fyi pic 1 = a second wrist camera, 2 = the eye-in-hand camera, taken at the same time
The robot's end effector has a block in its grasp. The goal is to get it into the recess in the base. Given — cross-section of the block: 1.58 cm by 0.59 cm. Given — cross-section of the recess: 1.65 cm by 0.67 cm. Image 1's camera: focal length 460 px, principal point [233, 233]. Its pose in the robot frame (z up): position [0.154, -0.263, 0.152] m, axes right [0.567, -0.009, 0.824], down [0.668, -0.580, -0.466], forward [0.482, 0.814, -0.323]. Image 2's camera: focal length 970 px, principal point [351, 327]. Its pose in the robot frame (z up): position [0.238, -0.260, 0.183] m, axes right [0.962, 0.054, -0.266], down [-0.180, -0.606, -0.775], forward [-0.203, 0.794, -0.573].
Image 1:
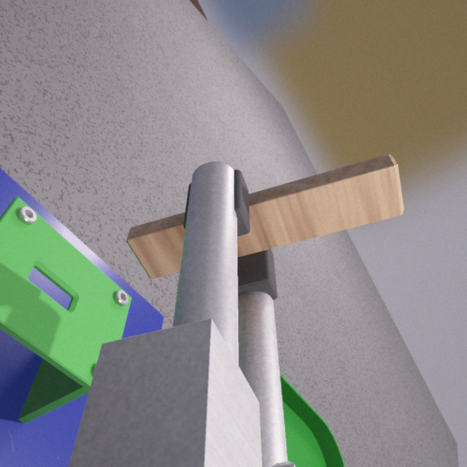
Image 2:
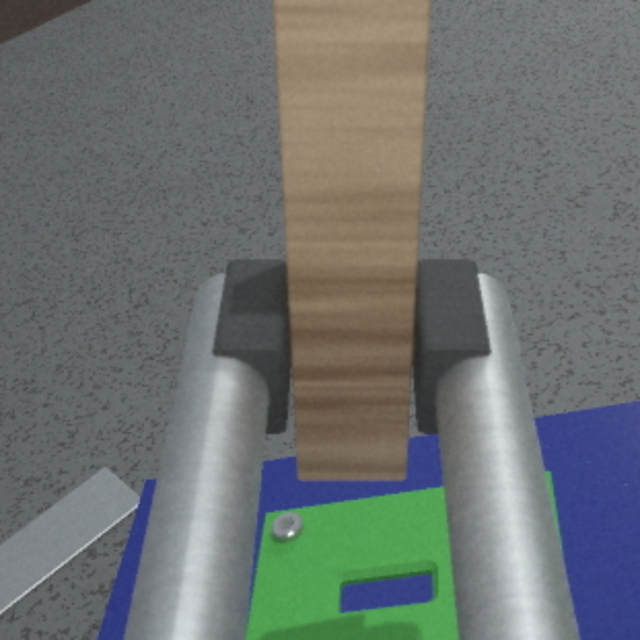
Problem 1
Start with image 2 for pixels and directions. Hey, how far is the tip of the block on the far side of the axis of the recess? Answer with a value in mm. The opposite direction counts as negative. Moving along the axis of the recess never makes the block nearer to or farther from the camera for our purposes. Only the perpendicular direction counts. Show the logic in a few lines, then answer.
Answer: Image 2: tip at [351, 469], recess at [383, 587]
Image 1: tip at [138, 254], recess at [54, 286]
Let g be the gap along the axis, d the offset away from image 2's camera, and s the offset to the right in image 2
s ≈ 2.1 mm
In image 2 it looks 17.3 mm out along the axis: 0.65 g + 0.76 d - 0.01 s = 17.3
In image 1 it looks 4.8 mm across the axis (down is positive): -0.68 d + 0.73 s = 4.8
Solving: g = 32.3 mm, d = -4.8 mm
So: -4.8
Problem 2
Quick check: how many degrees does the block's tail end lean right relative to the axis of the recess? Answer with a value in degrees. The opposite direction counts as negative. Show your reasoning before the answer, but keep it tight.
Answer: Tip at [351, 469]
50 mm back along its center line: [351, 171]
If it were straight, that would be at [239, 176]
The difference has a component of 104.8 px right
At about 8.56 px/mm, that's 104.8 / 8.56 = 12.2 mm
Its tail end leans asin(12.2 / 50) = 14° that way, so its tip points left
So: 14
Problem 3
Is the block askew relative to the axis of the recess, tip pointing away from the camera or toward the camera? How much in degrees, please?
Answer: Away, 7°
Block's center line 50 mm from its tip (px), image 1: [310, 208]
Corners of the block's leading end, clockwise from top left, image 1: [128, 230], [151, 266], [148, 277], [125, 241]
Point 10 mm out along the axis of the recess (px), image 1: [77, 272]
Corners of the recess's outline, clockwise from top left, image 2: [338, 577], [430, 565], [431, 597], [335, 609]
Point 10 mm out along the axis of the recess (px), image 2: [368, 549]
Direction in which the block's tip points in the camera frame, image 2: [0.00, 0.78, 0.63]
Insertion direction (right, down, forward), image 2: [0.27, 0.78, 0.57]
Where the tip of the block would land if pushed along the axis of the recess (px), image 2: [403, 603]
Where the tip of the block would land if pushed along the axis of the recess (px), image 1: [59, 302]
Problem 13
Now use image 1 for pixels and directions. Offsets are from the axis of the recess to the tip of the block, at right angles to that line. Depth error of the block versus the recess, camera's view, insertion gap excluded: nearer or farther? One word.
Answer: nearer
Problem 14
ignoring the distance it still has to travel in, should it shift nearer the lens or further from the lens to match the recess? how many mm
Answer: further from the lens, 2.0 mm
